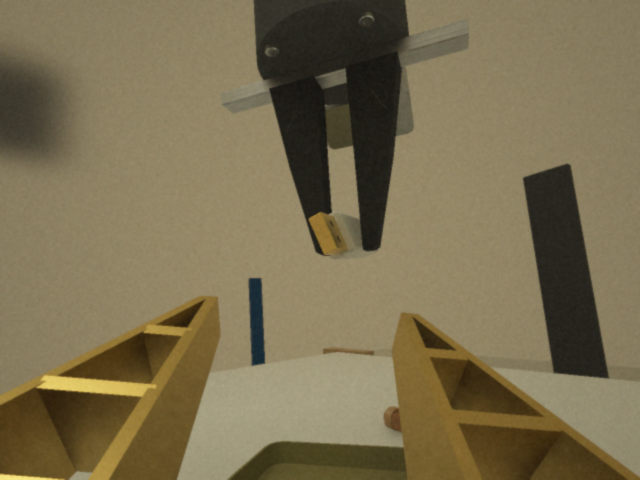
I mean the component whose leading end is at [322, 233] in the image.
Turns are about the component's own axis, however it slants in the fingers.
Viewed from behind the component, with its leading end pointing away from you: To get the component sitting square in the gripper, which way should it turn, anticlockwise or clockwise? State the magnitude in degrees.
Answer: 19 degrees anticlockwise

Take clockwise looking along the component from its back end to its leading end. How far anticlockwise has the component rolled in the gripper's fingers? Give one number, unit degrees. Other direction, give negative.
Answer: -19

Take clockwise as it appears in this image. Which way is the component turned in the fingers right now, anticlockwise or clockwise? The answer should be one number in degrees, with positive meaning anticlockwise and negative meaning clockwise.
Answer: +19

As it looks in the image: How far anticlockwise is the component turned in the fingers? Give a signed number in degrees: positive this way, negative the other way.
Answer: +19
